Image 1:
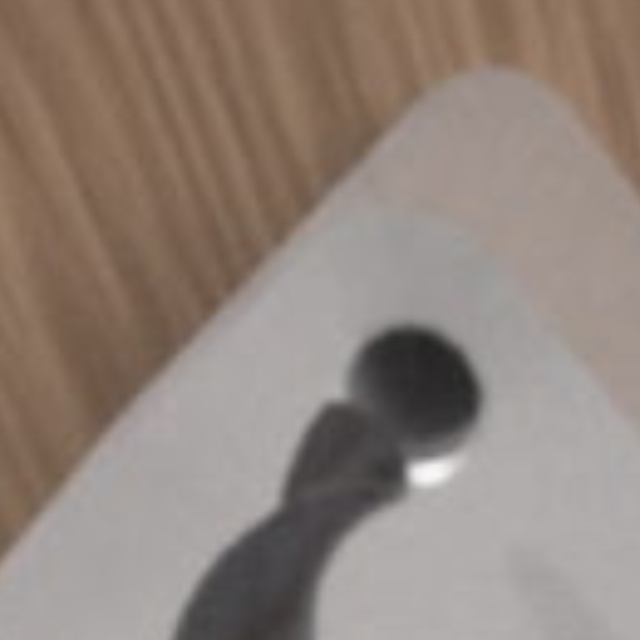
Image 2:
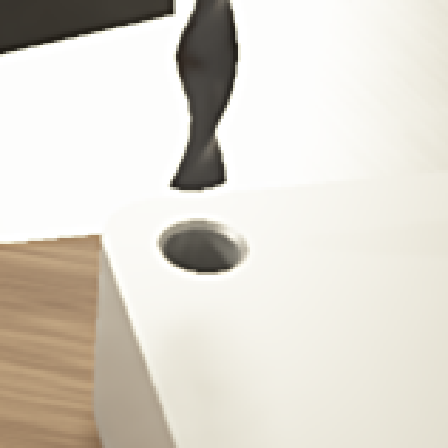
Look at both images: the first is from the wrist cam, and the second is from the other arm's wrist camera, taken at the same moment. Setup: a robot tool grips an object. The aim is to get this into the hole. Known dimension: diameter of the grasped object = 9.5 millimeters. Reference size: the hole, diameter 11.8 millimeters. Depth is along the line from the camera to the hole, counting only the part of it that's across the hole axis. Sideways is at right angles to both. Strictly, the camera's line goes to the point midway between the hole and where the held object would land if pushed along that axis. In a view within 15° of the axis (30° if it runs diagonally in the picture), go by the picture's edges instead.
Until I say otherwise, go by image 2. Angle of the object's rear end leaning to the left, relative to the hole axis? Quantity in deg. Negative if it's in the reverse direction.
+1
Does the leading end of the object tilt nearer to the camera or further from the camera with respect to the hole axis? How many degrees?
further, 1°
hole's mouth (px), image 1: (408, 404)
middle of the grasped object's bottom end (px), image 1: (367, 449)
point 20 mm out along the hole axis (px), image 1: (342, 526)
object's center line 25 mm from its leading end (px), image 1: (259, 620)
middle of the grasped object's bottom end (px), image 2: (198, 184)
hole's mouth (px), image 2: (202, 246)
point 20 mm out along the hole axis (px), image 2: (213, 133)
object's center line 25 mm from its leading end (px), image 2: (208, 36)
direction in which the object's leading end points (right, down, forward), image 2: [-0.04, 0.88, 0.47]
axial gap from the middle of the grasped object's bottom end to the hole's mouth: 10.9 mm
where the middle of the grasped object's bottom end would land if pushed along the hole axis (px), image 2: (192, 244)
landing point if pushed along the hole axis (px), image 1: (402, 386)
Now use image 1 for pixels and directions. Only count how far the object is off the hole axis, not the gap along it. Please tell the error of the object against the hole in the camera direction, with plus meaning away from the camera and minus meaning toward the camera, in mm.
-1.1 mm
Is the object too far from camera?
No
